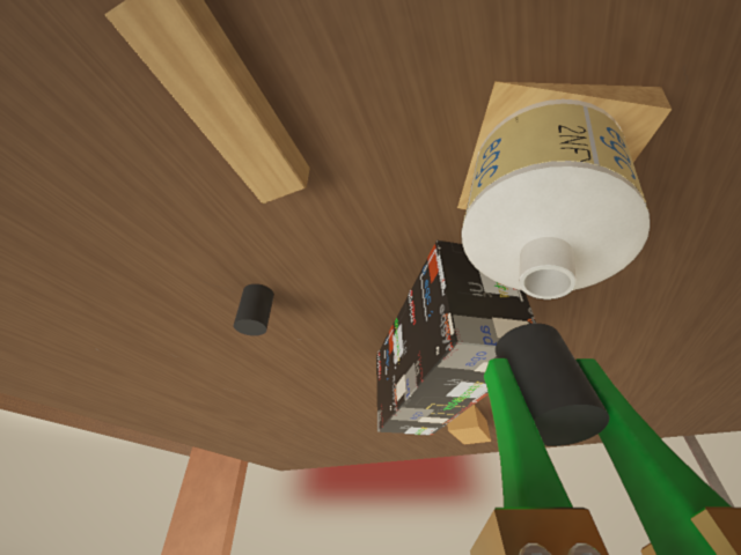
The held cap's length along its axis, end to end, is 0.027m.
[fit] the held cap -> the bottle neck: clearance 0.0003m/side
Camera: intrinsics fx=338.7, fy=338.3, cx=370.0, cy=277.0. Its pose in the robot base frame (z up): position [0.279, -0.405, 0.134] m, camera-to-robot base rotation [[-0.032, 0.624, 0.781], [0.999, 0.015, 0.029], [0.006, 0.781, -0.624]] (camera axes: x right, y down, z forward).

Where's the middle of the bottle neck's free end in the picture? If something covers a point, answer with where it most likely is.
[546, 283]
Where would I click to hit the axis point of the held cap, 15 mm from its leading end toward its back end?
[546, 385]
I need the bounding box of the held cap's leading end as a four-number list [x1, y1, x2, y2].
[494, 322, 560, 364]
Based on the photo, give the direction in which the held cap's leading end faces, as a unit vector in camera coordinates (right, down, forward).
[0.00, -0.61, 0.80]
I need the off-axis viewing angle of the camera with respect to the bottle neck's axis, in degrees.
49
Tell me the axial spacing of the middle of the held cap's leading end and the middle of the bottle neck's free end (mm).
14
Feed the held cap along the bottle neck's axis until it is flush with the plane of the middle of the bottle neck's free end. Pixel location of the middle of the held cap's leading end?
[527, 310]
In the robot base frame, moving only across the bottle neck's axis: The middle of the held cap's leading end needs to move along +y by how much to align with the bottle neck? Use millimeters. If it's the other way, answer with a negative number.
0
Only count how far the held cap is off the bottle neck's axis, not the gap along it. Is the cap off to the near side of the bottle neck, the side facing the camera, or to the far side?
far
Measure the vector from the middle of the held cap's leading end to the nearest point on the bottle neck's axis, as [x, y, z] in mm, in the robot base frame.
[-15.0, -0.1, 0.0]
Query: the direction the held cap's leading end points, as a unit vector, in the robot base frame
[0.24, 0.01, -0.97]
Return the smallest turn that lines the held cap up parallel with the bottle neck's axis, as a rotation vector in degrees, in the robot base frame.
[16, 14, 4]
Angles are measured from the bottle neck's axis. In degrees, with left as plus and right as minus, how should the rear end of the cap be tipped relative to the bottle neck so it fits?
+20°
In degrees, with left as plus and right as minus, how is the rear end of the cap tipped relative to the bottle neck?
-20°
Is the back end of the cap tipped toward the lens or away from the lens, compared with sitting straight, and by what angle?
Toward the lens, 7°
